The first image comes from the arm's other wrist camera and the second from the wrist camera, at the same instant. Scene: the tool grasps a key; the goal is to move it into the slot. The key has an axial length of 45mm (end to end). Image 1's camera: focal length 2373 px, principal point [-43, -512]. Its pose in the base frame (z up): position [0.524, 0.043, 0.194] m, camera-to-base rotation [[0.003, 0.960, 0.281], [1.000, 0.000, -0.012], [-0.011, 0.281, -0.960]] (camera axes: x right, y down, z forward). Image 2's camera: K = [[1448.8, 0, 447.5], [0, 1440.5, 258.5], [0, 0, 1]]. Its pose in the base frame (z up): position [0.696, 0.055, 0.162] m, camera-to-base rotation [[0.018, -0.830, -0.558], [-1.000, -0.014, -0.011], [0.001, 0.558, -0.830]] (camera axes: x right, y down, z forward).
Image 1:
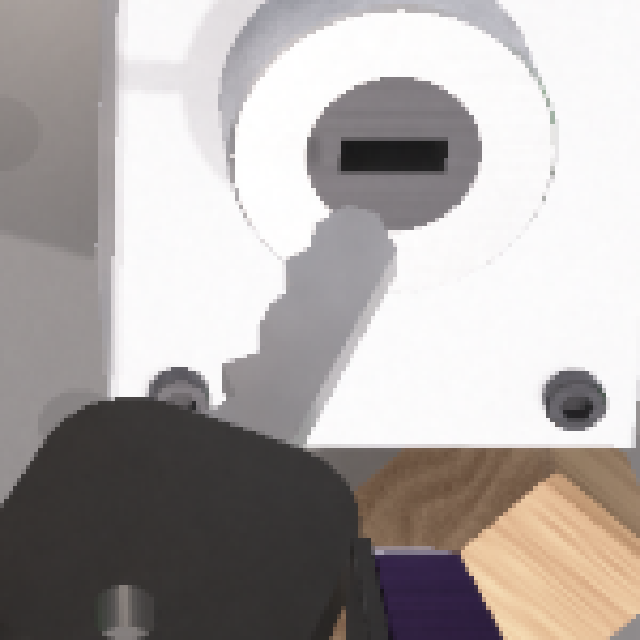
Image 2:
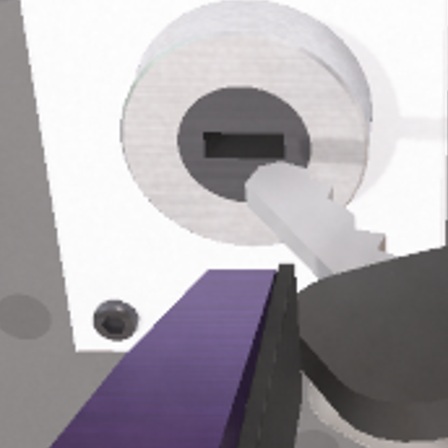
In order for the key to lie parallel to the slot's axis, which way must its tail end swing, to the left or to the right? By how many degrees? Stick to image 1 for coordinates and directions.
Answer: Right, 29°
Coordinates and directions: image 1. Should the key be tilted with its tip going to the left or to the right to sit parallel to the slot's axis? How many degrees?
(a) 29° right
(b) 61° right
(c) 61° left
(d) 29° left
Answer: d
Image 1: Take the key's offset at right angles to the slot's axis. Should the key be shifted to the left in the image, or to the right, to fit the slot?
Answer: It should be shifted to the right.
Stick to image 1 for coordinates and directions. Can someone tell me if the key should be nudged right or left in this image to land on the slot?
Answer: It should be nudged right.
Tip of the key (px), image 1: [361, 221]
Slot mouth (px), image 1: [393, 154]
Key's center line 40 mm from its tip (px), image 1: [131, 623]
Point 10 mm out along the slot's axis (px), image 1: [416, 231]
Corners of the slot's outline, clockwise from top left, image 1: [340, 137], [448, 137], [445, 172], [339, 171]
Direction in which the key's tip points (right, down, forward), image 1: [0.48, -0.35, 0.81]
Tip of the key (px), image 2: [271, 174]
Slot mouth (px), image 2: [244, 145]
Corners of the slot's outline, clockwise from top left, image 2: [202, 132], [283, 133], [285, 159], [205, 157]
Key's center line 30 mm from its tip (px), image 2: [412, 309]
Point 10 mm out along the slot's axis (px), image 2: [232, 197]
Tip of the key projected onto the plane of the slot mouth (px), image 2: [278, 137]
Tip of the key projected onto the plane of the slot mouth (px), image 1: [347, 166]
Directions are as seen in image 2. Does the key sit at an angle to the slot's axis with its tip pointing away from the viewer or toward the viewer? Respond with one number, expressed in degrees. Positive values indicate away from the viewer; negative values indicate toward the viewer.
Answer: 14
